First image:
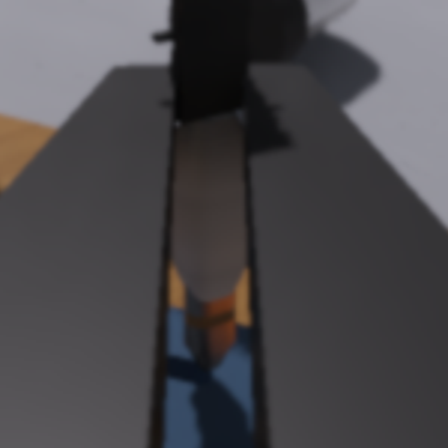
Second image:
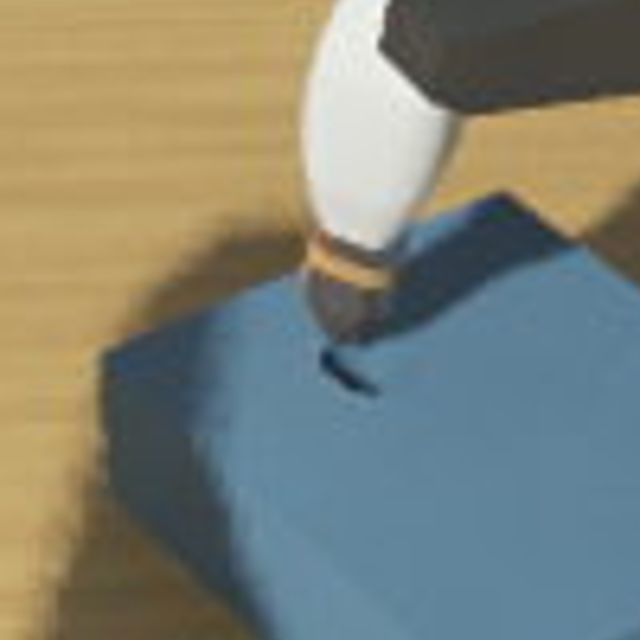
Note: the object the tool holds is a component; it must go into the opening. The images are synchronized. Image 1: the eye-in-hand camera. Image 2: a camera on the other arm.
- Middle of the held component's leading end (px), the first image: [209, 365]
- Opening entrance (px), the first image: [184, 369]
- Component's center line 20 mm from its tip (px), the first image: [209, 179]
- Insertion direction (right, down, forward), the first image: [-0.24, 0.89, 0.39]
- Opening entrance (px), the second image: [366, 364]
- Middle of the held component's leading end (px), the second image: [339, 332]
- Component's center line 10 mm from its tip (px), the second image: [368, 199]
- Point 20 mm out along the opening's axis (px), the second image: [357, 47]
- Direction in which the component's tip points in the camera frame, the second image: [-0.20, 0.70, 0.69]
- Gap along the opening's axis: 0.10 cm
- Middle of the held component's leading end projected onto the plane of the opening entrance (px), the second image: [339, 346]
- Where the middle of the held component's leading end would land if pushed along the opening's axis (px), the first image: [207, 374]
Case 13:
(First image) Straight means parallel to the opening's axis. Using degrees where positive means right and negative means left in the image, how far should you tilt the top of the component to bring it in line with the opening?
13°
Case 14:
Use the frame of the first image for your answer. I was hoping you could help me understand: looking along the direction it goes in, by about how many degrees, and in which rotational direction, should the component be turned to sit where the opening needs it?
35° clockwise
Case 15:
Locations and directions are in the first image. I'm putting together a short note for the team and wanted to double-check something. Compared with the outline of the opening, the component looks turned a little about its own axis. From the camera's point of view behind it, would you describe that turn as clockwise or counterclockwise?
Counterclockwise
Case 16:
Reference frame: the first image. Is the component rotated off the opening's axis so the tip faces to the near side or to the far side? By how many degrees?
4° to the far side
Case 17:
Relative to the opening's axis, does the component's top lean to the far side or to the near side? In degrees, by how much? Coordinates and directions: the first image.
4° to the near side
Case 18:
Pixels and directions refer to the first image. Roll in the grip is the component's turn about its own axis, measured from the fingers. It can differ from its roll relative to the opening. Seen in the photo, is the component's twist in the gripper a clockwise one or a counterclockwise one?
It's a counterclockwise twist.
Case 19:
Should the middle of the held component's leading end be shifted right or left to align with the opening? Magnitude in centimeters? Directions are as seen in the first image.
0.22 cm left
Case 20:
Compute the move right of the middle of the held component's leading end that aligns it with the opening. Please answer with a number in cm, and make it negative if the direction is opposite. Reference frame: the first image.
-0.22
